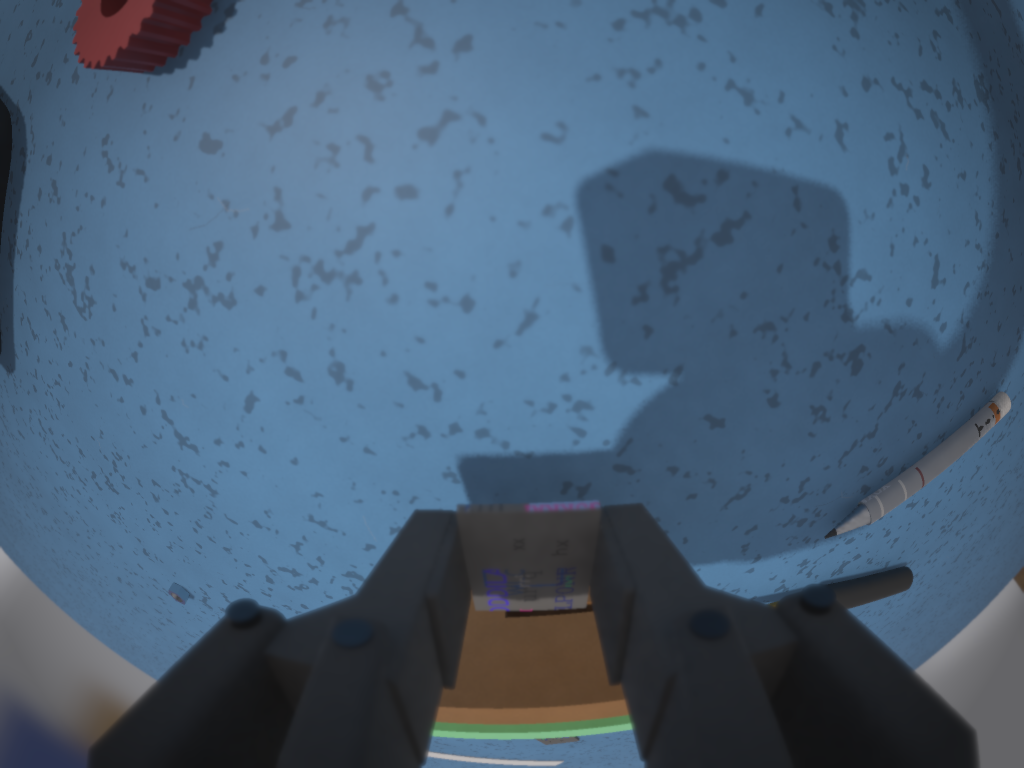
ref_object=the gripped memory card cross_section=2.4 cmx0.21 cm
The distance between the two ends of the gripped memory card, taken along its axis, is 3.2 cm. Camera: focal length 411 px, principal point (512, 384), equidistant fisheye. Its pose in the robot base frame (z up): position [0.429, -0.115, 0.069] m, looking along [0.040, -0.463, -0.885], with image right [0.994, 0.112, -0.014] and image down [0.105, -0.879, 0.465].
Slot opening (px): (554, 610)
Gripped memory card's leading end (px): (530, 606)
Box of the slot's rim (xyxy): [505, 600, 604, 617]
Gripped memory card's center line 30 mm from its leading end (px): (528, 515)
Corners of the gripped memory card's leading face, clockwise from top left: (476, 603), (584, 600), (585, 608), (475, 610)
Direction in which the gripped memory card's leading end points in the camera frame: [0.04, 0.88, 0.47]
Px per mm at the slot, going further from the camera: 3.2
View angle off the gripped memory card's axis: 31 degrees
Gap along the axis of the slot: 14.0 mm
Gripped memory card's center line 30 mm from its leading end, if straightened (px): (517, 515)
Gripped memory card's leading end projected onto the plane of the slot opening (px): (534, 634)
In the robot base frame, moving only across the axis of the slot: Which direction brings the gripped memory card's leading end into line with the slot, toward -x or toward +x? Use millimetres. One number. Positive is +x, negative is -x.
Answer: +4.9
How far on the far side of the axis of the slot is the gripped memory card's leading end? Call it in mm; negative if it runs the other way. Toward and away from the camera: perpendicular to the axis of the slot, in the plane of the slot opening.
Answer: -6.7
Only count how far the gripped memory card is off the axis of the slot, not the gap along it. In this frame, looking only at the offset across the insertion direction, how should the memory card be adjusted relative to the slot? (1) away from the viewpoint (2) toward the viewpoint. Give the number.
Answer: 1
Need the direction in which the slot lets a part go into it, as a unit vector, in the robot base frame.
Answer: [0.22, -0.98, 0.00]
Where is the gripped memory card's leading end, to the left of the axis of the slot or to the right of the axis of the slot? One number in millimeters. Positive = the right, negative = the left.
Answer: -5.4
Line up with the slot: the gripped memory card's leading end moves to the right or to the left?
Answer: Right
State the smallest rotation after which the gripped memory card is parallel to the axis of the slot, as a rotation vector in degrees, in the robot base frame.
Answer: [0, 0, 4]
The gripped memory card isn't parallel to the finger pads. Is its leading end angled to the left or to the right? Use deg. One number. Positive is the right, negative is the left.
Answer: 0
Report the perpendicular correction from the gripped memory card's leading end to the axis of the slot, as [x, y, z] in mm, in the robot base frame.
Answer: [4.9, 1.1, -7.0]
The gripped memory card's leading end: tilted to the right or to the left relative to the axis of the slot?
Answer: Left
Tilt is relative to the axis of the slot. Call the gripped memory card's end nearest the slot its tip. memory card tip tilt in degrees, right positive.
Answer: -4
